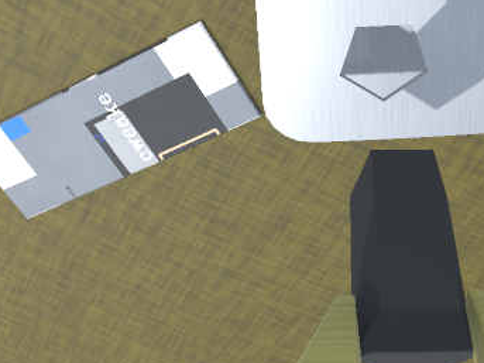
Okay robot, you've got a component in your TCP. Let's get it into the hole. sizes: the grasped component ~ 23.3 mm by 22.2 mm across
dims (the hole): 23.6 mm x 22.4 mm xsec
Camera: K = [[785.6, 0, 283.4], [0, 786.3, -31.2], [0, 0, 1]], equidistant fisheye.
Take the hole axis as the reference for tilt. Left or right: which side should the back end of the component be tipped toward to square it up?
Right
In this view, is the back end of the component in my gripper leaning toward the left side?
Yes
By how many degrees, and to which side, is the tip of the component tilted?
2° to the right
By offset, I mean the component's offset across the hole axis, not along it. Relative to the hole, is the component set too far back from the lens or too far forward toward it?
Too far back from the lens, 16.8 mm.
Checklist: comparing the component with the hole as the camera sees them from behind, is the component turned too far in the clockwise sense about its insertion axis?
Yes
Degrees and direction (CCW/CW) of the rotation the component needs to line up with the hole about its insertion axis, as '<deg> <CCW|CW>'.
2 CCW
